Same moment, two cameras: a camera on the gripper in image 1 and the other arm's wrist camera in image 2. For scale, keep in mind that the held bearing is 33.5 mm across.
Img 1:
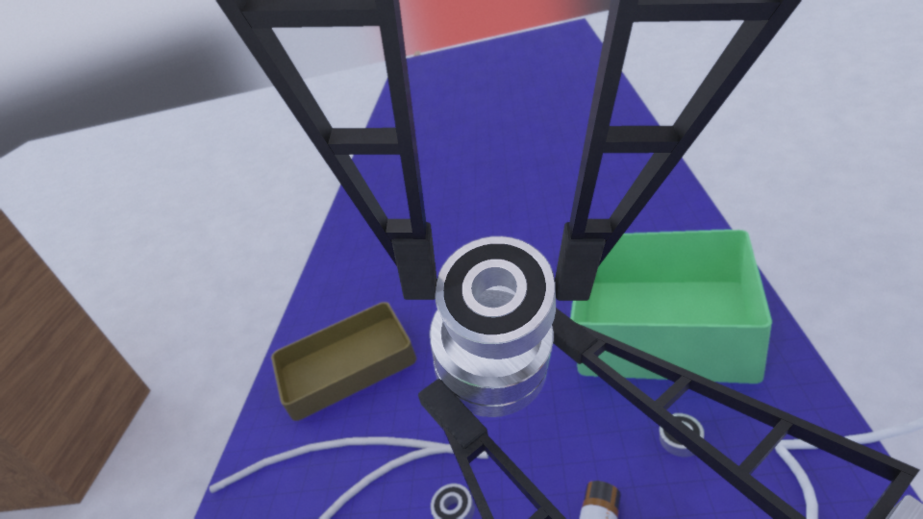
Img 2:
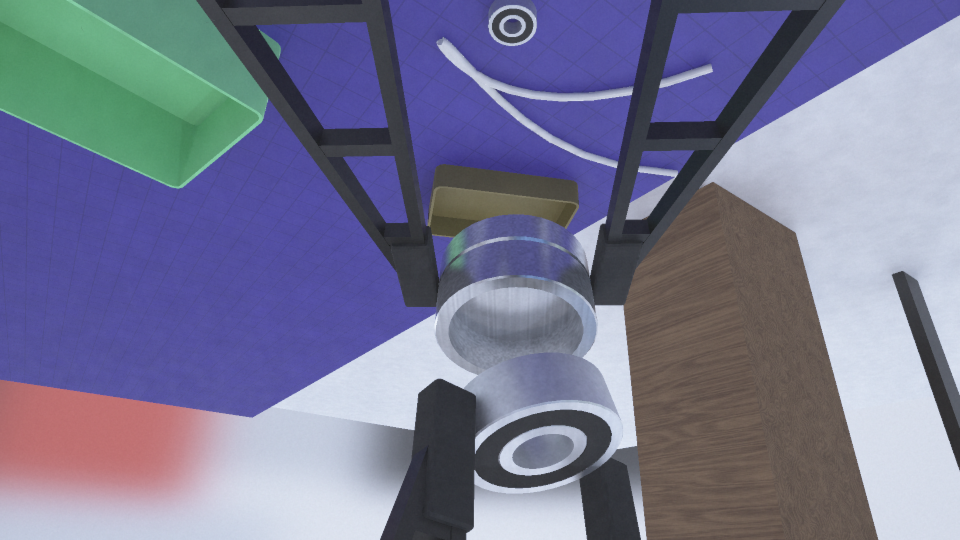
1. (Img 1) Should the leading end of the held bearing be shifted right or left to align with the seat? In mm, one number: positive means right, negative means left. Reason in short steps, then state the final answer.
Leading end at (498, 305), seat at (491, 331)
Gap along the axis ≈ 23.9 mm
Pushed straight in, it lands at (496, 345)
Its miss has a component of 5.6 px right
Scale that way ≈ 3.02 px/mm
Offset = 5.6 / 3.02 = 1.9 mm
So: -1.9

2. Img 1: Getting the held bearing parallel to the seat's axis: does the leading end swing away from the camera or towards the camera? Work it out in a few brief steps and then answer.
If it were straight, the held bearing would be seen about 34° from end-on
It's seen about 26° from end-on
Its rear end leans 34 - 26 = 8° towards the camera, so its leading end points away from the camera
So: towards

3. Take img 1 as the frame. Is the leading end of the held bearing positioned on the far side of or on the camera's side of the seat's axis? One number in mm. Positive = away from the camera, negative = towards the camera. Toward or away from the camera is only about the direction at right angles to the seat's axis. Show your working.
Img 1: leading end at (498, 305), seat at (491, 331)
Img 2: leading end at (529, 403), seat at (515, 334)
Let g be the gap along the axis, d the offset away from img 1's camera, and s the offset to the right in img 1
s ≈ 1.9 mm
In img 1 it looks 7.6 mm out along the axis: 0.52 g + 0.85 d - 0.01 s = 7.6
In img 2 it looks 15.0 mm out along the axis: 0.77 g + 0.46 d - 0.44 s = 15.0
Solving: g = 24.0 mm, d = -5.7 mm
So: -5.7

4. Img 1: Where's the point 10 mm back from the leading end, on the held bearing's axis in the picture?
(494, 289)

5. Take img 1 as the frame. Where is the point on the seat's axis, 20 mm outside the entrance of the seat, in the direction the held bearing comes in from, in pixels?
(492, 296)

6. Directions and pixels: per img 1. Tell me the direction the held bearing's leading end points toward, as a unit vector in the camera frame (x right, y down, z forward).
[0.16, 0.50, 0.85]

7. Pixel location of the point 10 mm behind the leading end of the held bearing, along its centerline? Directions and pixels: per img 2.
(541, 444)

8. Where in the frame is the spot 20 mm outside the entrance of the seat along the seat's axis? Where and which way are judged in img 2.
(517, 402)

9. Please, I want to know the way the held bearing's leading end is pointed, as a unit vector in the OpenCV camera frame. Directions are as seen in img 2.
[-0.17, -0.66, 0.74]

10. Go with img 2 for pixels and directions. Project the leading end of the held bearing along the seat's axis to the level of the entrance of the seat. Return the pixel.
(525, 320)
